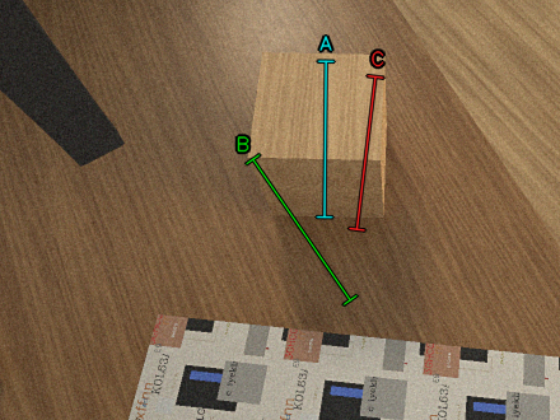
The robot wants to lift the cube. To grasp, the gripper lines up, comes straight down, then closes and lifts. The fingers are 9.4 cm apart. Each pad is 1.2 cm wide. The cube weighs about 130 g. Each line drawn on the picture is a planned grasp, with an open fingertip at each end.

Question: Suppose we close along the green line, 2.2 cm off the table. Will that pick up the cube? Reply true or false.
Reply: false
